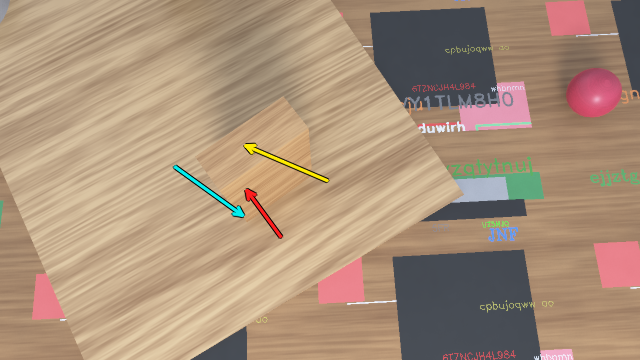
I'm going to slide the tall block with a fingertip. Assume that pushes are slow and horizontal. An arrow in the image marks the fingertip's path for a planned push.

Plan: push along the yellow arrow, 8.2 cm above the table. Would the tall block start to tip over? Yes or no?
Yes
